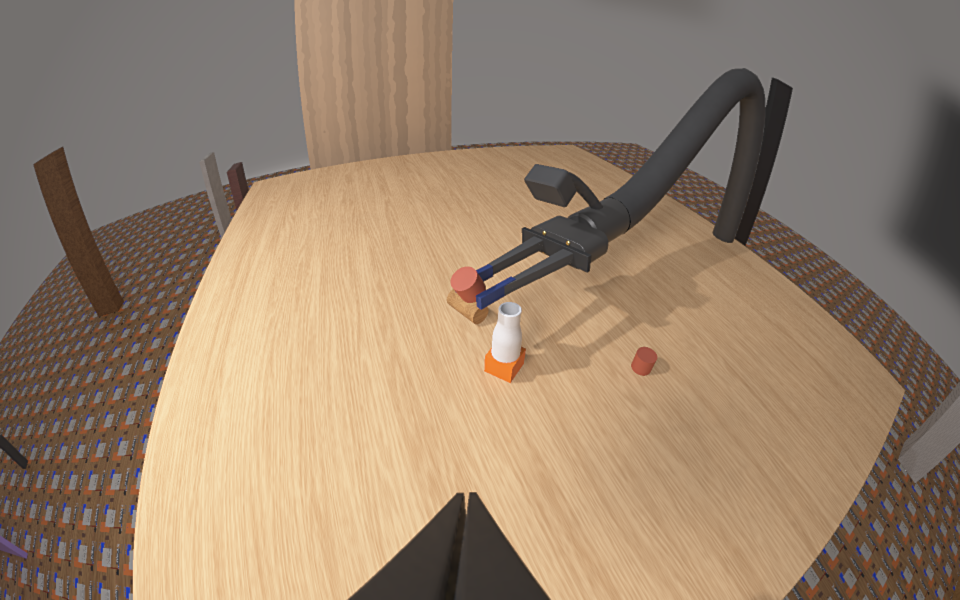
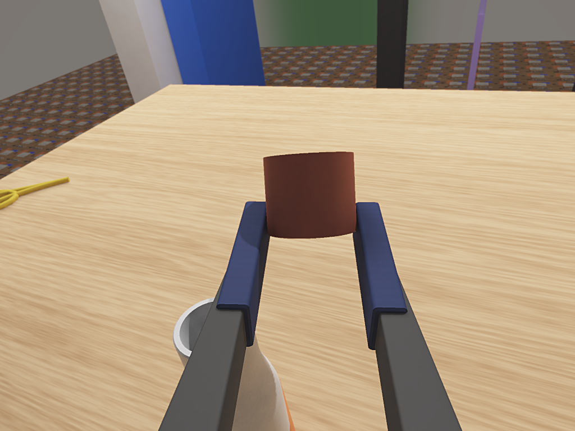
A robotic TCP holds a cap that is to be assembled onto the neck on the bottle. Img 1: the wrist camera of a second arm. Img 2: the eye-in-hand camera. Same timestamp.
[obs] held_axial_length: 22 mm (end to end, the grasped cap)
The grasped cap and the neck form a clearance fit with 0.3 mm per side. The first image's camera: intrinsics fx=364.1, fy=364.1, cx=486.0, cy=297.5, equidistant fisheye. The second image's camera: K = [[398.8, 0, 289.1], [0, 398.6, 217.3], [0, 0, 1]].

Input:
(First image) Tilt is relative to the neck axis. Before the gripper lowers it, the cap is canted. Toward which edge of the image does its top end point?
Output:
Left

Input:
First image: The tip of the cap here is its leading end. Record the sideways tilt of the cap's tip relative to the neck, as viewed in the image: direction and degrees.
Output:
Right, 22.3°

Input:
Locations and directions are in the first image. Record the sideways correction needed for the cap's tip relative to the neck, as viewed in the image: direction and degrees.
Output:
Left, 22.3°

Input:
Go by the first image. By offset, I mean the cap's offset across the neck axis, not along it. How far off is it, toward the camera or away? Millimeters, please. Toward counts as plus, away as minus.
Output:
-6.2 mm

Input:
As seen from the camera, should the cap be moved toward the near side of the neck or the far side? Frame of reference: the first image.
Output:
near

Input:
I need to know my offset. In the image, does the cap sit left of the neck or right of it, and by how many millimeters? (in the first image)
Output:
Left of it, 35.0 mm

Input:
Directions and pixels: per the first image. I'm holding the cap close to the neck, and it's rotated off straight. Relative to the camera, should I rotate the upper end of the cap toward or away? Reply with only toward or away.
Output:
away
